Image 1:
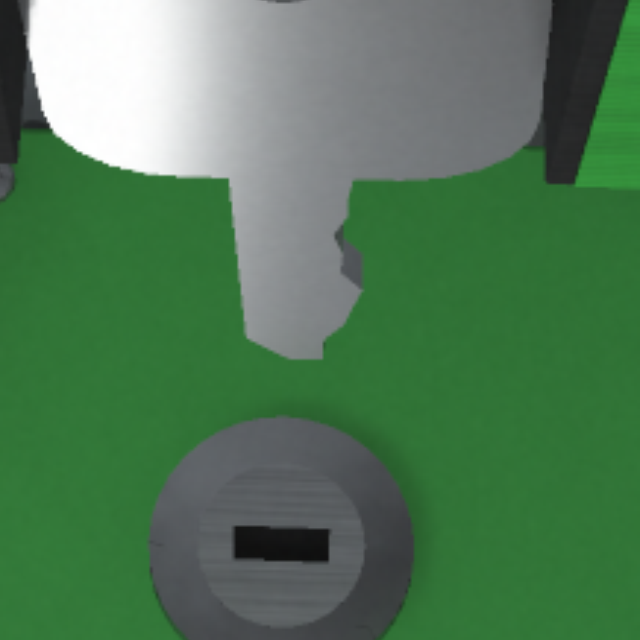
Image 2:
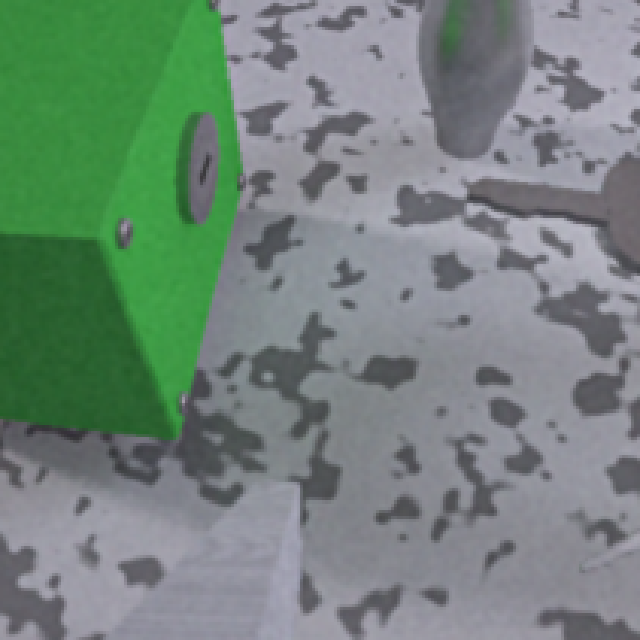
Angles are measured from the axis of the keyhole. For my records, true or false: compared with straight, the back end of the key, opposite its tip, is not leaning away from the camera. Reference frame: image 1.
False

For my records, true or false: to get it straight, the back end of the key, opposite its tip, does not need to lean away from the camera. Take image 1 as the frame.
True

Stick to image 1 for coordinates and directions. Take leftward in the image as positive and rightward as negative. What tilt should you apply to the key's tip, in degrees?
3°

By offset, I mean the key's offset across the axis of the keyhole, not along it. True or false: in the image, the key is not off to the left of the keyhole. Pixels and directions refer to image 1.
True

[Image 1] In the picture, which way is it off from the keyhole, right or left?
right
